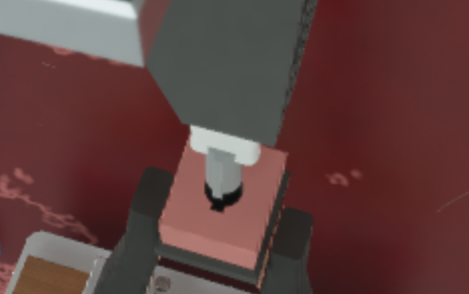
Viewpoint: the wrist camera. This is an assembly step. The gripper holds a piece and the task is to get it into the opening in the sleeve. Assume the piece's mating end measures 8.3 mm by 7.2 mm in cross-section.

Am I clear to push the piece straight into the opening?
Not yet. Swing the piece's rear end 8 degrees towards the camera, pivoting on its leading end. Then guide it straight in.

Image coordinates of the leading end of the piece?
[223, 177]

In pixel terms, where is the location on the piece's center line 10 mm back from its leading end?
[224, 155]

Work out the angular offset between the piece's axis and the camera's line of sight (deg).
25

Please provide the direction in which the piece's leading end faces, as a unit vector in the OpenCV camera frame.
[-0.04, 0.31, 0.95]

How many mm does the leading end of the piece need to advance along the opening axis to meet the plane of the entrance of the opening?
8 mm

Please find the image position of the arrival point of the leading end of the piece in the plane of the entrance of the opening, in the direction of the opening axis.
[223, 189]
